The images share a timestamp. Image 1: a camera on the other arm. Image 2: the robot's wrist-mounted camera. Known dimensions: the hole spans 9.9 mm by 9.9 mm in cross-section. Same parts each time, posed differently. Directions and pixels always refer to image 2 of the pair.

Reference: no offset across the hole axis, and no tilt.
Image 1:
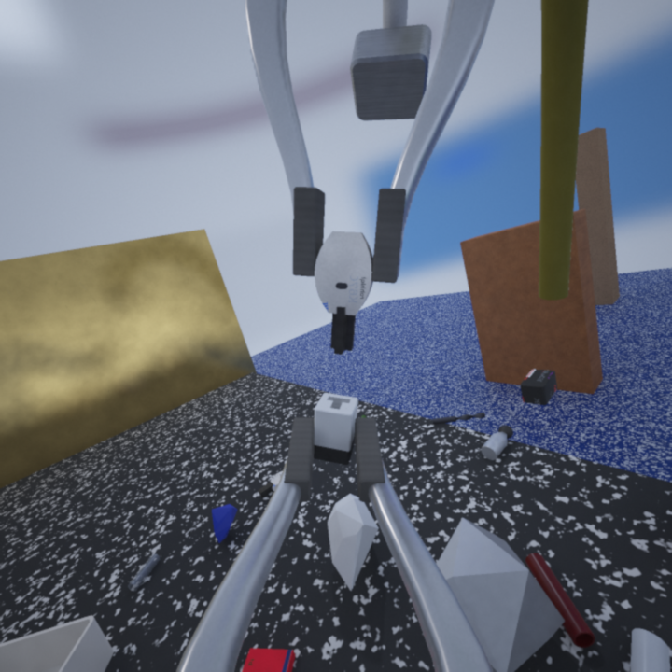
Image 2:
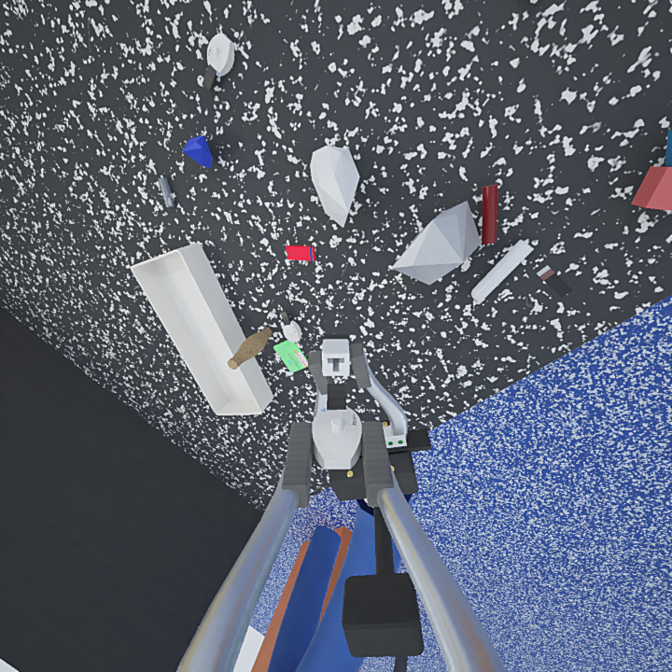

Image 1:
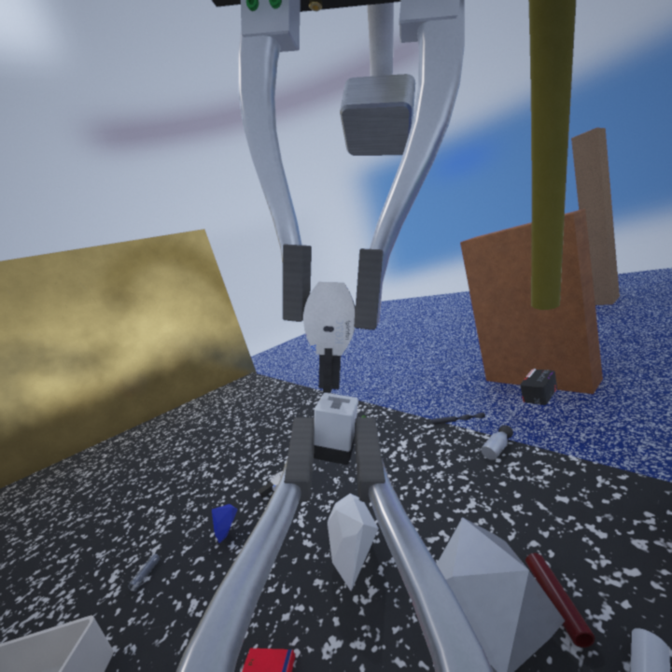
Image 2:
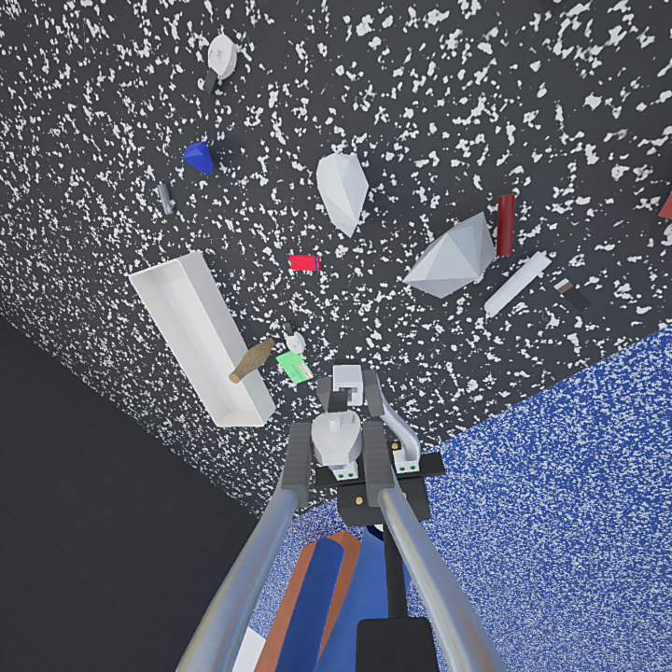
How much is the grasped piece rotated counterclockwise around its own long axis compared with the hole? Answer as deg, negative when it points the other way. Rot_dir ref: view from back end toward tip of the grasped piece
+6
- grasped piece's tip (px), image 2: [339, 398]
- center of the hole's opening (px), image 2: [348, 394]
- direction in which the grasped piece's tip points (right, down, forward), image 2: [0.05, -0.33, 0.94]
